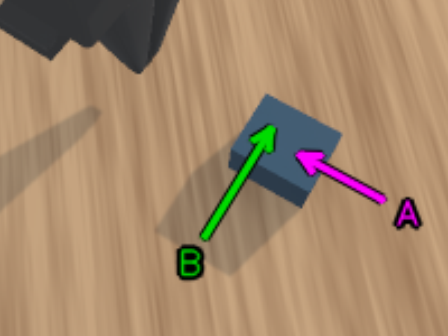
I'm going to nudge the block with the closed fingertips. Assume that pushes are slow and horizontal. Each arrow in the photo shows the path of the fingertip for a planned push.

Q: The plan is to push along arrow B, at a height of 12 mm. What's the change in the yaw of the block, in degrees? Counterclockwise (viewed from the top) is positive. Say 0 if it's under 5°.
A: -49
